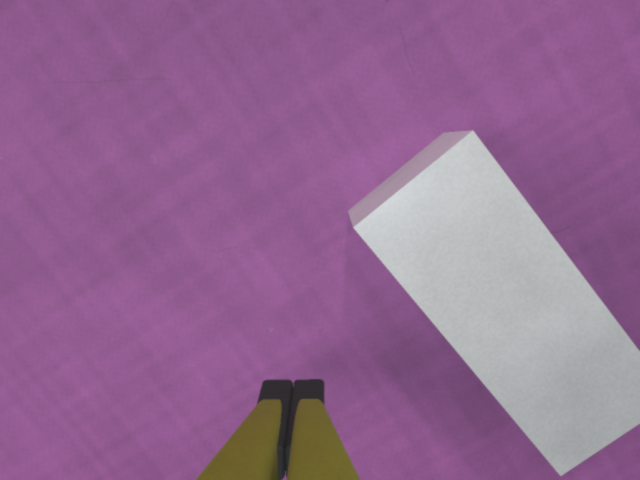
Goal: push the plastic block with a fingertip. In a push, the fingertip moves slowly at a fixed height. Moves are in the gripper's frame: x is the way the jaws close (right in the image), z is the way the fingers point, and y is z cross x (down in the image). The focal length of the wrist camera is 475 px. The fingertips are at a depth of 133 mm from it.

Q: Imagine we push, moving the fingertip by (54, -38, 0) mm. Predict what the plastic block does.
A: It slides, and turns clockwise by about 35° (seen from above).

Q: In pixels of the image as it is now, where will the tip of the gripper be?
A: (492, 259)

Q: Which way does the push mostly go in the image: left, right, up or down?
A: right

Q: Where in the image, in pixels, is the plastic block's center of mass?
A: (500, 298)
